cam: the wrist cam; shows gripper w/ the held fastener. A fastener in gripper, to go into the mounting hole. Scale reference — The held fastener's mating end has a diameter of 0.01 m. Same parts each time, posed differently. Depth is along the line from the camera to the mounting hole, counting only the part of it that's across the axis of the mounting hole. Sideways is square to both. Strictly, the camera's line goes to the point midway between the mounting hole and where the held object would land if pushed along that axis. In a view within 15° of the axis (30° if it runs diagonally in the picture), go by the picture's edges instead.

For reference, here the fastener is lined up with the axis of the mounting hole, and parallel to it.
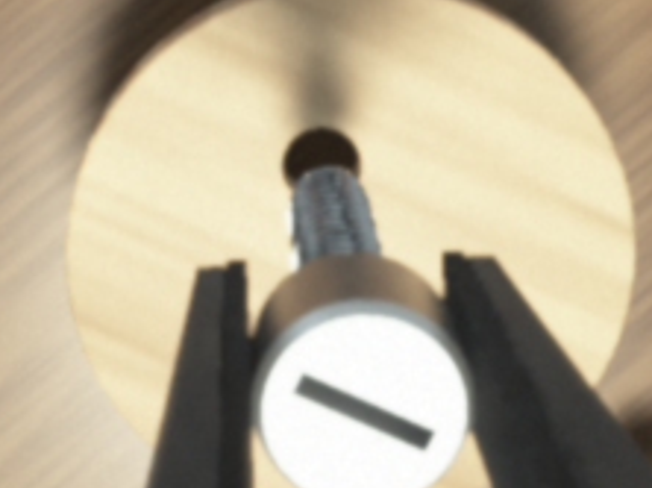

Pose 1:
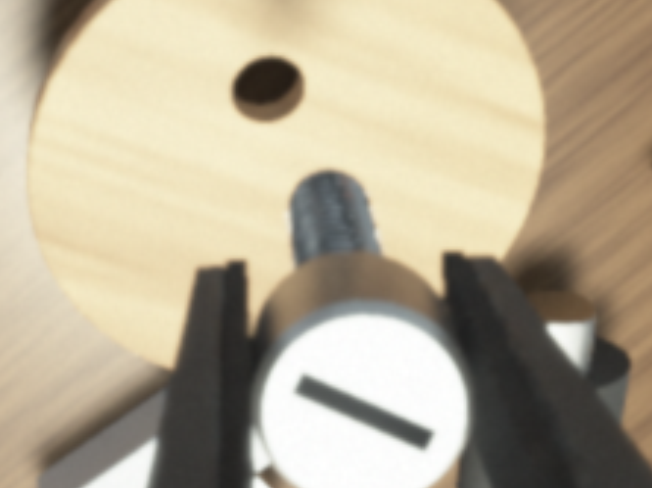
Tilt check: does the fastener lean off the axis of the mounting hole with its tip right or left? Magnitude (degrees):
right, 4°
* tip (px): [328, 206]

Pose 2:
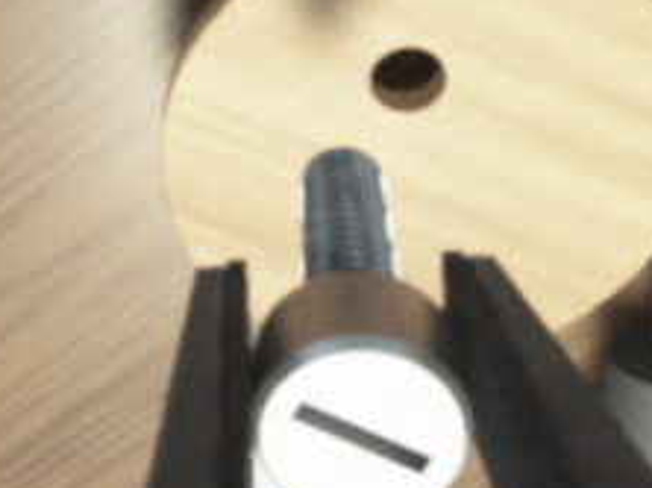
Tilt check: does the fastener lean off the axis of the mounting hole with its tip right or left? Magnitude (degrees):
right, 2°
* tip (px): [342, 180]

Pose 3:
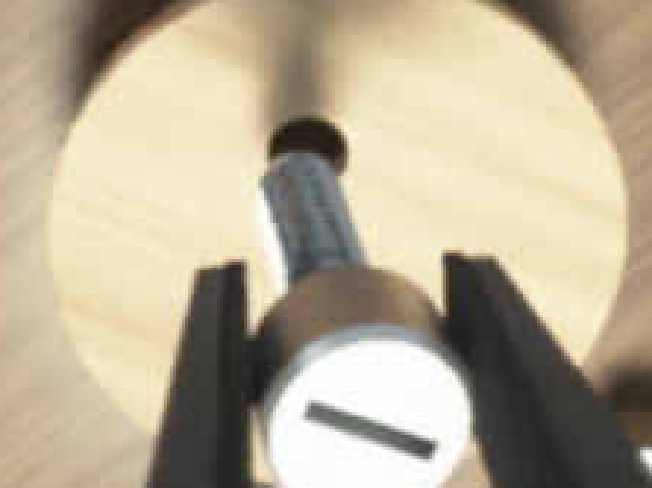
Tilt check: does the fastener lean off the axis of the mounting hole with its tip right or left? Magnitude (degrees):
left, 6°
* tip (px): [297, 189]

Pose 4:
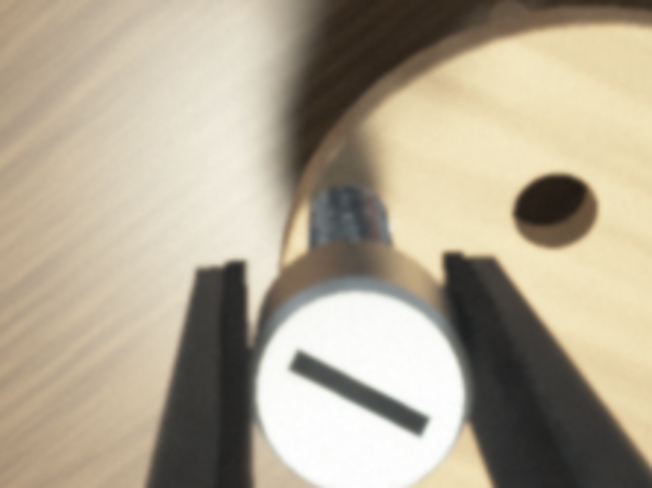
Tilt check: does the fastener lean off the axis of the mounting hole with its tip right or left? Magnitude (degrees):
0°
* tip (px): [348, 223]

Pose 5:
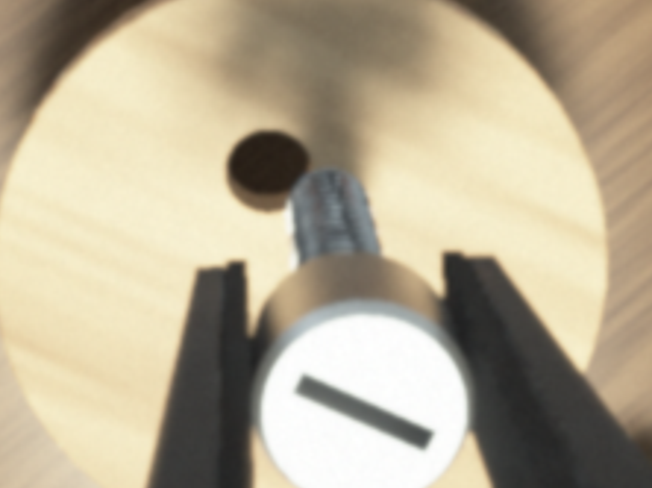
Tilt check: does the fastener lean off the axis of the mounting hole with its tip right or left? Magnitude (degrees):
0°
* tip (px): [328, 206]

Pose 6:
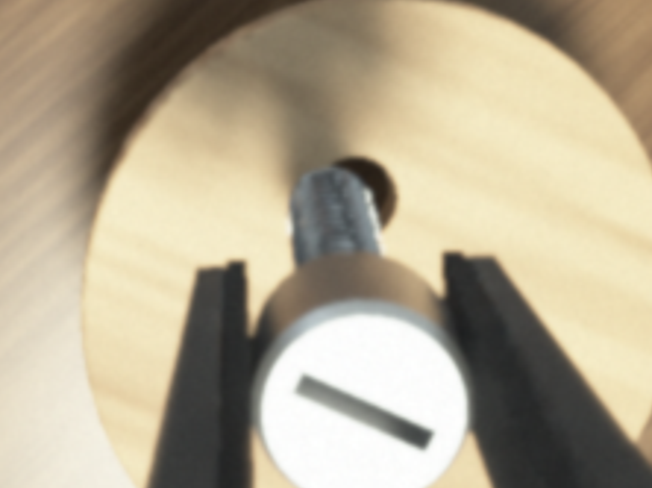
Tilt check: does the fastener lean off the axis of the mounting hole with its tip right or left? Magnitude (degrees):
right, 8°
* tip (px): [328, 206]

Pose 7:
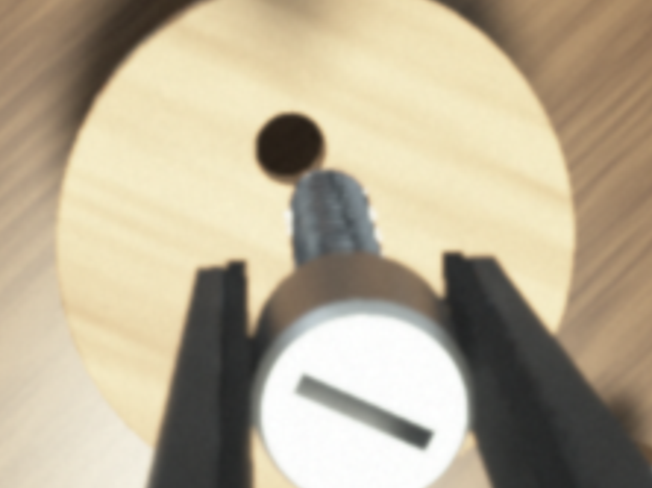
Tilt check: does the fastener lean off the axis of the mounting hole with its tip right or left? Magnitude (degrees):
right, 7°
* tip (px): [328, 206]
